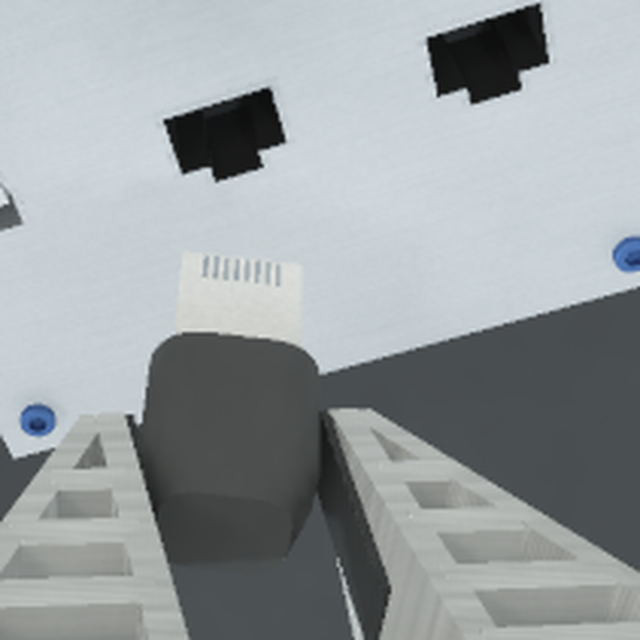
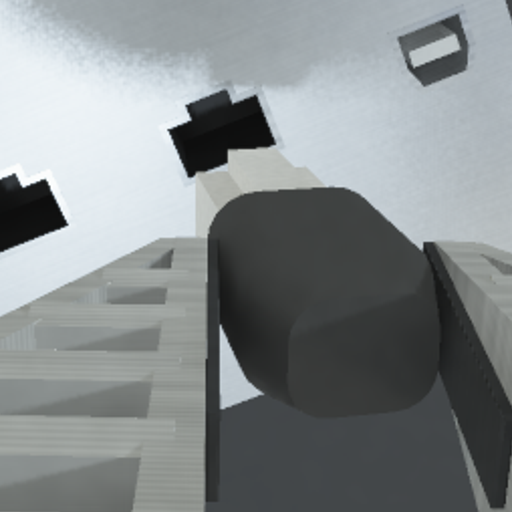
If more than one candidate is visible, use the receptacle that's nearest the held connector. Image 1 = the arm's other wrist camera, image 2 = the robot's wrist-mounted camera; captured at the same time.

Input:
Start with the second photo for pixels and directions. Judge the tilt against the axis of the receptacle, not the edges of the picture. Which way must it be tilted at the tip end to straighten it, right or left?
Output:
right
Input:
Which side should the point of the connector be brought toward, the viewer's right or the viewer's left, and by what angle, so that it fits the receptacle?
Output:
The viewer's right, 8°
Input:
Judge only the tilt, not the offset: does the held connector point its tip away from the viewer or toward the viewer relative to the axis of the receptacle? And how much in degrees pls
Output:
Away, 1°
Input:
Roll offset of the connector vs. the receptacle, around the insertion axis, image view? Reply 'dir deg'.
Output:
cw 22
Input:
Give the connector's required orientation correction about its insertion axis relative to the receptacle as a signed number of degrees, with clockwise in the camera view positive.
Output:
-22°
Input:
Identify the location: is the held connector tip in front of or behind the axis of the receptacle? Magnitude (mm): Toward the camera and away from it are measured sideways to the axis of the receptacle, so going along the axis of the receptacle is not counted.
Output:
In front, 1.9 mm
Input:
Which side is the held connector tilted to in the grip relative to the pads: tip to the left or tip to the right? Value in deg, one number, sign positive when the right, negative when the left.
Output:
-12
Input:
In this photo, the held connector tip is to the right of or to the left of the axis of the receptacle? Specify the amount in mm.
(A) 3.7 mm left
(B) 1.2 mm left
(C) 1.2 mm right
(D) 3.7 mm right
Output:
C
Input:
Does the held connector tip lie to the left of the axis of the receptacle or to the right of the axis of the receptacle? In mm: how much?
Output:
Right, 1.2 mm
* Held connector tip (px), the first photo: (238, 283)
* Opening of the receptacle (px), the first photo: (225, 131)
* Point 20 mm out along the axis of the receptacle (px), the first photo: (242, 229)
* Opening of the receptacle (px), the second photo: (222, 136)
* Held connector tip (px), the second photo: (250, 199)
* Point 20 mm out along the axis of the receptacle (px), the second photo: (237, 195)
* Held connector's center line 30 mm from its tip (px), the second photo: (348, 334)
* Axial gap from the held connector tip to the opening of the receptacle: 26.4 mm
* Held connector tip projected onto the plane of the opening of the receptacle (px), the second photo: (227, 121)
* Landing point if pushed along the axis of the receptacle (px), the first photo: (217, 148)
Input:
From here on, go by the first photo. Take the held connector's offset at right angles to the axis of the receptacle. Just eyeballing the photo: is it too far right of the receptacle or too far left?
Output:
It's too far left.
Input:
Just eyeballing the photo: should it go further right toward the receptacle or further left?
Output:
It should go further right.
